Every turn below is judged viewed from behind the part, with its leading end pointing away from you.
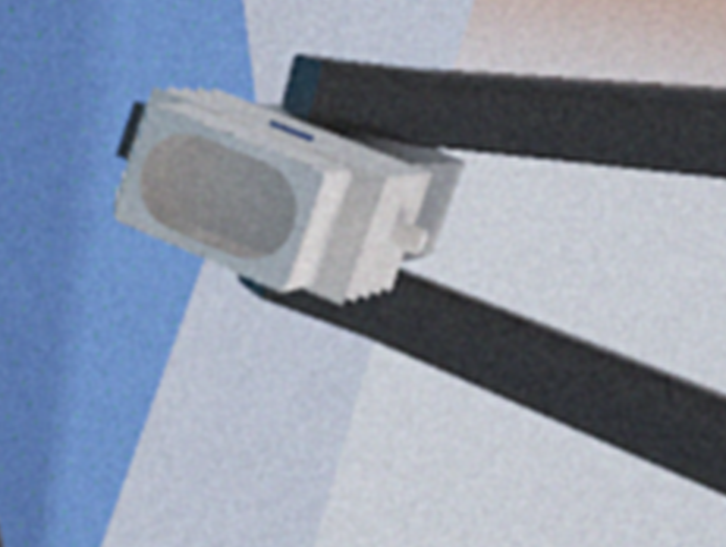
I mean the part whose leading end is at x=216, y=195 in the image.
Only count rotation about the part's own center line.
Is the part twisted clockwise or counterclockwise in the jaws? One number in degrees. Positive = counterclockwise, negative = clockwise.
+6

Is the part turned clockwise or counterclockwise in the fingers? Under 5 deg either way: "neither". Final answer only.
Counterclockwise
